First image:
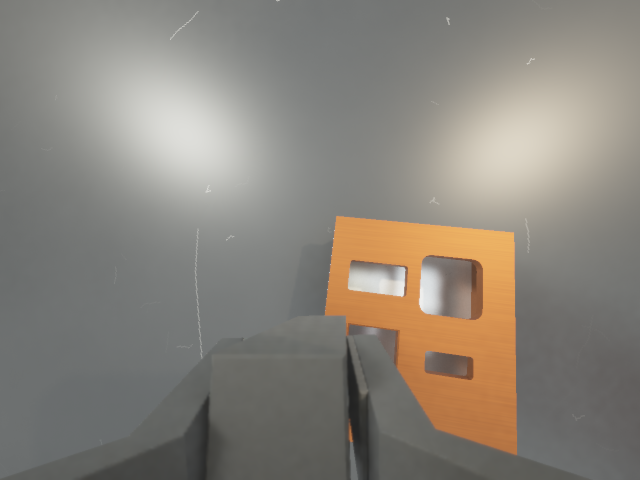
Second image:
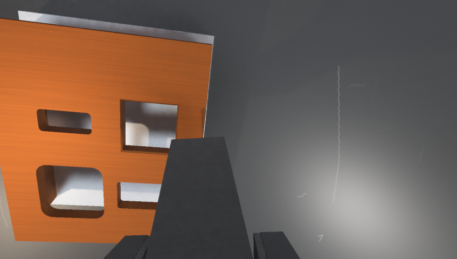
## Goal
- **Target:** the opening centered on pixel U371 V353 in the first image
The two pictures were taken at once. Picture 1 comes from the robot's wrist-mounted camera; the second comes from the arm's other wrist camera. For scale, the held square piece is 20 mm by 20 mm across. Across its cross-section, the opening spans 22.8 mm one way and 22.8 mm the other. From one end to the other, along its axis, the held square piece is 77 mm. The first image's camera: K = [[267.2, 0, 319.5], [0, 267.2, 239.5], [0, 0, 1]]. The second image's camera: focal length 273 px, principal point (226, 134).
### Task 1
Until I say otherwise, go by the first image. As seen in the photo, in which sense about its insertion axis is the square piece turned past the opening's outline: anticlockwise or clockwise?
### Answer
anticlockwise
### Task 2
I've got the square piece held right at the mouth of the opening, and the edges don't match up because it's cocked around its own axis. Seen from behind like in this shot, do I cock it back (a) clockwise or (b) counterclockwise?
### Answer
a
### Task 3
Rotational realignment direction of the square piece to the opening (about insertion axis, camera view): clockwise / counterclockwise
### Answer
clockwise
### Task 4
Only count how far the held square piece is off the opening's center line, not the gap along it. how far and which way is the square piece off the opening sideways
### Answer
21 mm left
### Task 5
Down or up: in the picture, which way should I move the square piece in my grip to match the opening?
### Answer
down
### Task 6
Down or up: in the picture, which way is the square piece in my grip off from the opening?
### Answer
up
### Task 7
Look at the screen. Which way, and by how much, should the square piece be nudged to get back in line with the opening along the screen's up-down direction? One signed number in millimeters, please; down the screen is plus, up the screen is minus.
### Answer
+8 mm
